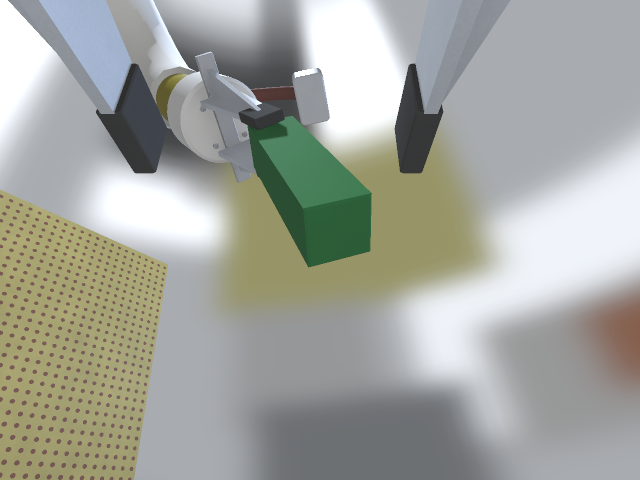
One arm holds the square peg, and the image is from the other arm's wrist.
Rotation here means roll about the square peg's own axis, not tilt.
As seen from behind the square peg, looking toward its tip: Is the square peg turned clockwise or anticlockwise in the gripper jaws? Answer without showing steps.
anticlockwise
